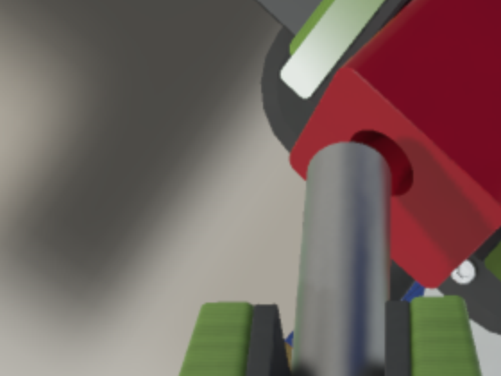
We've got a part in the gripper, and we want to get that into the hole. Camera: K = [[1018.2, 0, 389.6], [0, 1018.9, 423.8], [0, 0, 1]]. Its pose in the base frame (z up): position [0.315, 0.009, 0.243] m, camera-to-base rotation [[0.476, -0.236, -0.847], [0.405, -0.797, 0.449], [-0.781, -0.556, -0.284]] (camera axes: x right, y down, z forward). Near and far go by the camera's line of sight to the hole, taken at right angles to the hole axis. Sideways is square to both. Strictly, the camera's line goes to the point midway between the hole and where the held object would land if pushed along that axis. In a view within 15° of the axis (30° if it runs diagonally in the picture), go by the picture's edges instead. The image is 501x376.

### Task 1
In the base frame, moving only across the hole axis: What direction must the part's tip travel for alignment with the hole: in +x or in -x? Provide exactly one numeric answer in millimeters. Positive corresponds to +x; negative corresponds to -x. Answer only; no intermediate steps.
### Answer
-9
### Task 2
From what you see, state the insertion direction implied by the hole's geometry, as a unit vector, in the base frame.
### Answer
[0.00, 0.99, -0.17]
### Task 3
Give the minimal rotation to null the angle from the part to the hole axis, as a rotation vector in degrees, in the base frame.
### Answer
[-25, -3, -20]
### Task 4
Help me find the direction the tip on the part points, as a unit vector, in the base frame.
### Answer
[-0.33, 0.91, 0.26]
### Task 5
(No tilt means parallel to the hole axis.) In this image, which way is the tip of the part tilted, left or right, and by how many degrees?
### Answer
Left, 25 degrees
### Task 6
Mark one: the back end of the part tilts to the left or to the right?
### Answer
right
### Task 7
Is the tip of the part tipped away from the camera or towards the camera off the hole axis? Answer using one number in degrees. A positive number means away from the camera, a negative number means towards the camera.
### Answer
21
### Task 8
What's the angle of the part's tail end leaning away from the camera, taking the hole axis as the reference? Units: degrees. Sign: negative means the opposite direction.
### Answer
-21
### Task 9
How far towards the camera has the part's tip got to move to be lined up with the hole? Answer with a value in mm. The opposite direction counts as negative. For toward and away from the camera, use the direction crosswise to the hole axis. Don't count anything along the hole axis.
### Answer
-9
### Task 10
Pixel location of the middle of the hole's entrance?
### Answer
(380,163)
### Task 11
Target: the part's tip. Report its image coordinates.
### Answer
(348,177)
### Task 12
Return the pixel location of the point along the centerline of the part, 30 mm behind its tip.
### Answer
(340,360)
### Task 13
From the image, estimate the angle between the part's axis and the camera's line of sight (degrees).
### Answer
39 deg
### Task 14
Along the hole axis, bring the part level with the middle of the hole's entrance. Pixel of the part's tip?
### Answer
(403,120)
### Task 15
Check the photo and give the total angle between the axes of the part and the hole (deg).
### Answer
32 deg
